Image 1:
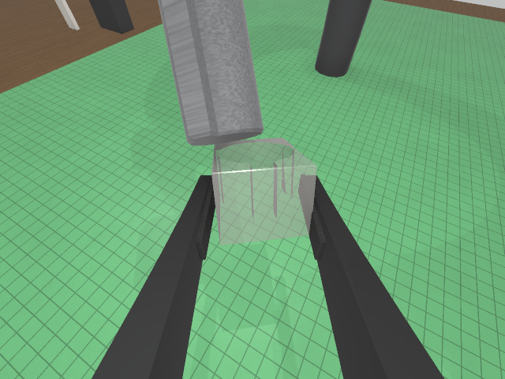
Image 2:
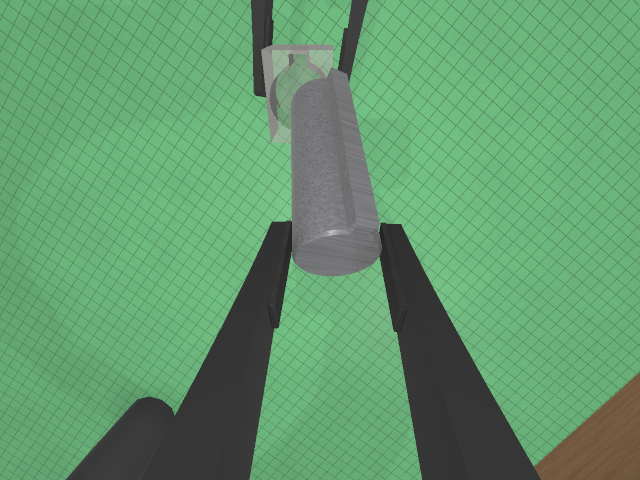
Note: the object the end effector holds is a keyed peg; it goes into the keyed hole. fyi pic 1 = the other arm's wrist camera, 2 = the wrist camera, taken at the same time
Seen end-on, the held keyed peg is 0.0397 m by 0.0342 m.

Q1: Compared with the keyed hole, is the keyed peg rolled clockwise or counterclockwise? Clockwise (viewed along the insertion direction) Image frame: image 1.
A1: Clockwise

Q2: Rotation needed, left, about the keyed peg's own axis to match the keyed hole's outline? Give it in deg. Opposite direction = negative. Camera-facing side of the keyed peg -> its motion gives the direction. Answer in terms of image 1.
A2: -24

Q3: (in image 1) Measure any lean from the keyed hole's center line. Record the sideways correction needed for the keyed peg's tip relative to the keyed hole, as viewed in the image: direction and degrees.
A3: Left, 7°

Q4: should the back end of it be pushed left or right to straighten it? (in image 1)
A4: right

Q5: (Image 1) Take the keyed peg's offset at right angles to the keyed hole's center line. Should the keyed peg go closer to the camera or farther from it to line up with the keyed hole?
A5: Closer

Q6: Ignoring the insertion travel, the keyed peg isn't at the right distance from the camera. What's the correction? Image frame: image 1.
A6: Bring it closer to the camera.

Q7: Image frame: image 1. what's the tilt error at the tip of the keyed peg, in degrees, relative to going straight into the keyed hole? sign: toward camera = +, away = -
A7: +18°

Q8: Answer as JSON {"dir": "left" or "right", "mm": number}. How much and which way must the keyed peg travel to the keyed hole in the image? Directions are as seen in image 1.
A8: {"dir": "right", "mm": 12.9}

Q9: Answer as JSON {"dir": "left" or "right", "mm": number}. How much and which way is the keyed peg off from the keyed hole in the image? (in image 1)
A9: {"dir": "left", "mm": 12.9}
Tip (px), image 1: [226, 139]
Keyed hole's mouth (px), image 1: [255, 151]
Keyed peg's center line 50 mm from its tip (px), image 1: [204, 18]
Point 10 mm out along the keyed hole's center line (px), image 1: [255, 128]
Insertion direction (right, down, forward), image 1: [0.03, 0.91, 0.42]
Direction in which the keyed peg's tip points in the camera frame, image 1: [0.17, 0.98, 0.13]
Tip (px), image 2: [321, 108]
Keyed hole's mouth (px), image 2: [299, 101]
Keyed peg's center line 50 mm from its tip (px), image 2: [327, 170]
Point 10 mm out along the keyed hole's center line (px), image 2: [297, 105]
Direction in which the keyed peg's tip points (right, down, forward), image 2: [-0.06, -0.84, 0.54]
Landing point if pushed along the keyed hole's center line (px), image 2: [321, 105]
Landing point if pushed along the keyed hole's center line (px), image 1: [227, 151]

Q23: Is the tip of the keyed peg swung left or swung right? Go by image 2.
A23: It's swung left.

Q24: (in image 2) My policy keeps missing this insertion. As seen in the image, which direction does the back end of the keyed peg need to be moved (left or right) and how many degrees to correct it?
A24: Left, 6 degrees
